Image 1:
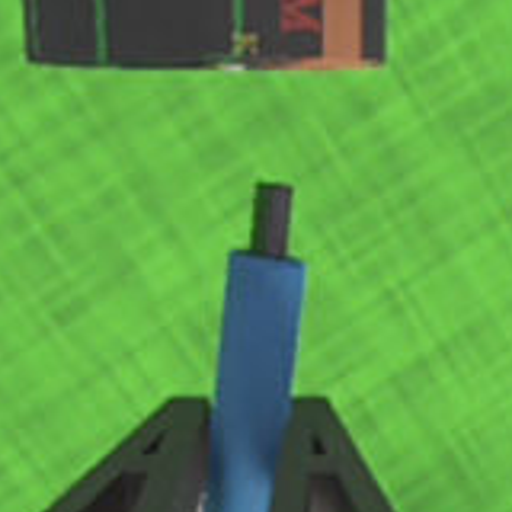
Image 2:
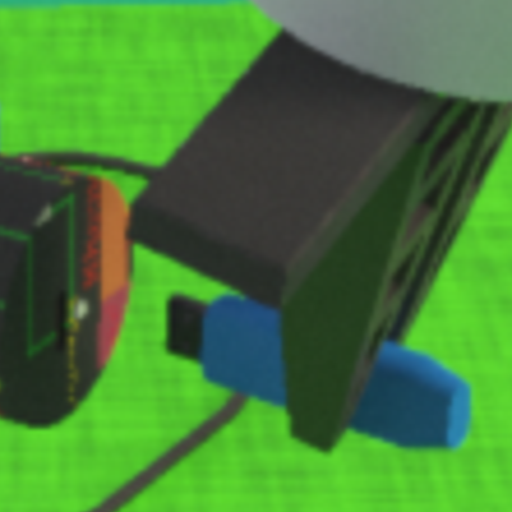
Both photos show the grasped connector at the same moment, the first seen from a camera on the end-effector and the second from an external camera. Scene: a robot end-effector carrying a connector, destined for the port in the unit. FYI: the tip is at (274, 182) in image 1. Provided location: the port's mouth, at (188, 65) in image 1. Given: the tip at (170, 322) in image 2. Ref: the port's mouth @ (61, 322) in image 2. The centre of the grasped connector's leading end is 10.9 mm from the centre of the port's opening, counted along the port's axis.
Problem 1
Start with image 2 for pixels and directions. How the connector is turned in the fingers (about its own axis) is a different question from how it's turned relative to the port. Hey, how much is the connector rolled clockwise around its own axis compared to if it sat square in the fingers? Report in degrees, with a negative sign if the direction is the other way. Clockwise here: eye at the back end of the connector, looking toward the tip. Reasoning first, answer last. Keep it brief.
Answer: Across its tip, its midline runs from (168, 352) to (171, 291)
Square in the fingers, that would run from (175, 348) to (165, 296)
So it's rolled about 18° clockwise
=> 18

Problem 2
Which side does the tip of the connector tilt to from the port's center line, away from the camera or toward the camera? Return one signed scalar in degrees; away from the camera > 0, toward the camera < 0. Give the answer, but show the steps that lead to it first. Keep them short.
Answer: If it were straight, the connector would be seen about 65° from end-on
It's seen about 57° from end-on
Its back end leans 65 - 57 = 8° toward the camera, so its tip points away from the camera
=> 8

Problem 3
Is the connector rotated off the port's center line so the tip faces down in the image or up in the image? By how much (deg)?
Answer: 3 deg up

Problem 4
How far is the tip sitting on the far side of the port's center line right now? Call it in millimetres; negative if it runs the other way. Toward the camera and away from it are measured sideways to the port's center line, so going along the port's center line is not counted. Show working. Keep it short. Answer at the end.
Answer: Image 2: tip at (170, 322), port at (61, 322)
Image 1: tip at (274, 182), port at (188, 65)
Let g be the gap along the axis, d the offset away from image 2's camera, and s the offset downward in image 2
s ≈ -3.5 mm
In image 2 it looks 12.9 mm out along the axis: 0.89 g + 0.45 d = 12.9
In image 1 it looks 7.8 mm across the axis (right is positive): 0.82 d - 0.57 s = 7.8
Solving: g = 10.9 mm, d = 7.1 mm
=> 7.1
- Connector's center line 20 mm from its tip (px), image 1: (252, 384)
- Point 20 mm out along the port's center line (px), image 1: (196, 279)
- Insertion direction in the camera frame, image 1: [0.00, -0.97, -0.23]
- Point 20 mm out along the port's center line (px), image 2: (205, 361)
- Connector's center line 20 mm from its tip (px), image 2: (305, 366)
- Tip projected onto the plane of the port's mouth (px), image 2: (93, 301)
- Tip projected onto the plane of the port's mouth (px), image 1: (272, 66)

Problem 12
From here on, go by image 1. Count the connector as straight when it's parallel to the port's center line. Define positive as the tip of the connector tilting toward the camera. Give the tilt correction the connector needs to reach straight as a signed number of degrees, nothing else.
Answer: 2

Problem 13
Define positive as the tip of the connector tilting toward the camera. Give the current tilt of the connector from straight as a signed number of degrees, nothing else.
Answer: -2
